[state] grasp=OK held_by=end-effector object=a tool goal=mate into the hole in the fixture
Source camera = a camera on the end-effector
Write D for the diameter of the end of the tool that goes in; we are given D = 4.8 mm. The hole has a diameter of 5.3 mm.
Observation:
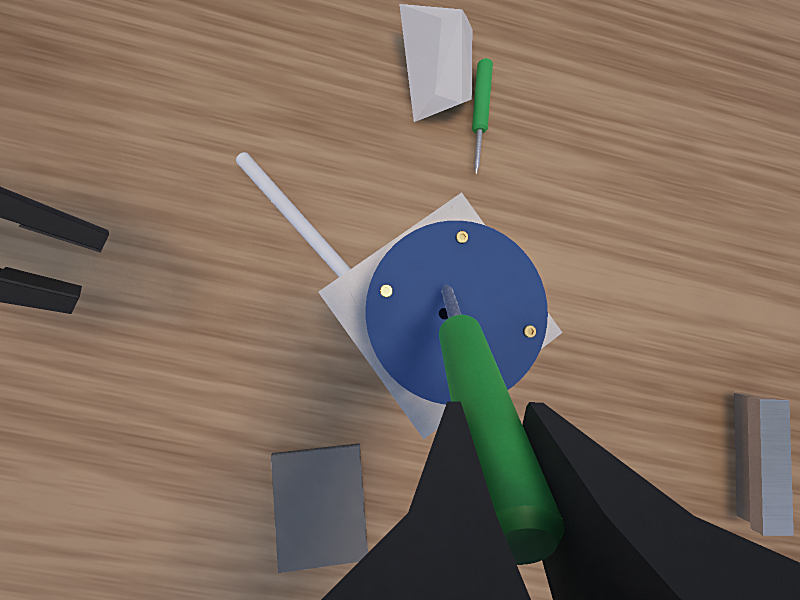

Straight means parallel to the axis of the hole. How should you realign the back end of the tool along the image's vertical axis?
Tilt it up

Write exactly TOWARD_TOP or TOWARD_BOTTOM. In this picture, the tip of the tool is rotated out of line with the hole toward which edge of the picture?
TOWARD_TOP

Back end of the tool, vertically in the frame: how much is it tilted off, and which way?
28.8°, down

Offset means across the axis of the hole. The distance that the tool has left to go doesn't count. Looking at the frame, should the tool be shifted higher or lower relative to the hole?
Lower

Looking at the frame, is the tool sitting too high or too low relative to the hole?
Too high

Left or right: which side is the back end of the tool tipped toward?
Left

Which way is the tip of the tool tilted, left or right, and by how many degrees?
Right, 4.1 degrees
